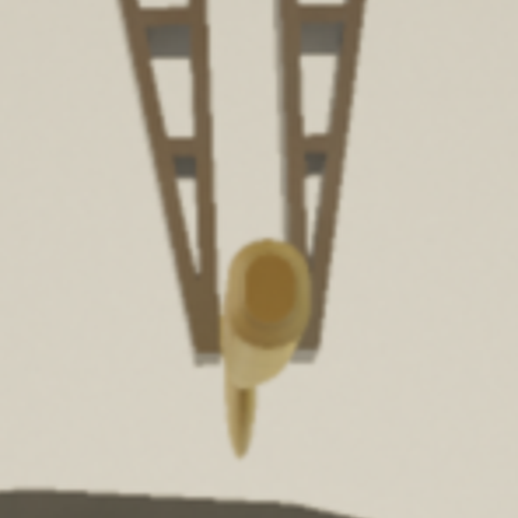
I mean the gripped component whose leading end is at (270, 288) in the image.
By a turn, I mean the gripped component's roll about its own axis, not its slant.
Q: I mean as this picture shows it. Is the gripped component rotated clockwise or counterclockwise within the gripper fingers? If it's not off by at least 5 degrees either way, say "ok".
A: ok

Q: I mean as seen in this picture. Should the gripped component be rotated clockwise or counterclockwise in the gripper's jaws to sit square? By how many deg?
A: Counterclockwise, 2 degrees

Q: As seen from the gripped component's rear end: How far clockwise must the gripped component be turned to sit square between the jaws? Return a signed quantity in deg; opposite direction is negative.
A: 2
